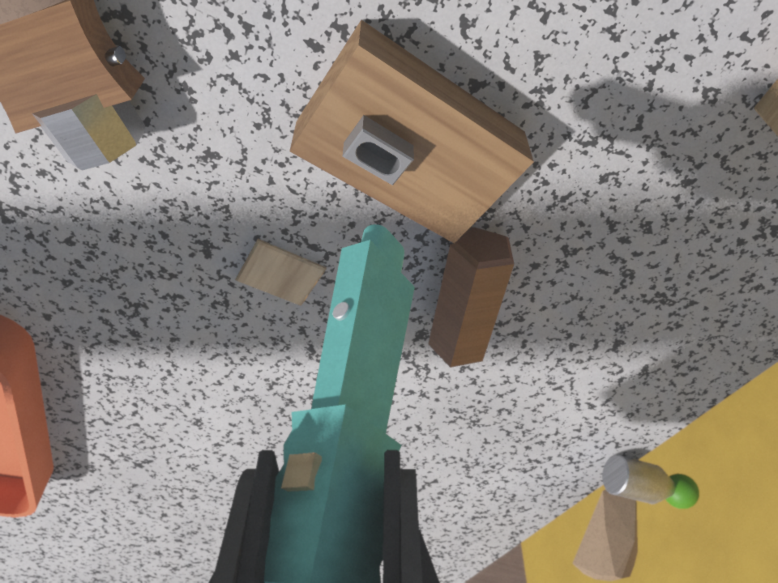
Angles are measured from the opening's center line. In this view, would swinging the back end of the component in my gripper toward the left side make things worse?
Yes
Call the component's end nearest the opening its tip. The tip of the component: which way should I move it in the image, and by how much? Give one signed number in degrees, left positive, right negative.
8°
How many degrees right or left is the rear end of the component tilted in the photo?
8° left.
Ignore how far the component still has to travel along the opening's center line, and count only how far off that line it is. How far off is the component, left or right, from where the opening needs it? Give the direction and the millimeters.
2 mm right
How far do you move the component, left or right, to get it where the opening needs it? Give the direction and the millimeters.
2 mm left
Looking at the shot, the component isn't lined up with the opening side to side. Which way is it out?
Right
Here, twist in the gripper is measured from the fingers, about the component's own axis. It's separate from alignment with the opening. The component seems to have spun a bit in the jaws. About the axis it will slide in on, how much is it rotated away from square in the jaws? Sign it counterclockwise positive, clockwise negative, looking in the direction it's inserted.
32°
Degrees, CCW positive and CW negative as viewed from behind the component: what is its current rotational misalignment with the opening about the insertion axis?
-24°
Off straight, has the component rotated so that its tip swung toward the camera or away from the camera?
Toward the camera
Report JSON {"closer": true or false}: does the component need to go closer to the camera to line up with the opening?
{"closer": false}
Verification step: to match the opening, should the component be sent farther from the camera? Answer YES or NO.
YES
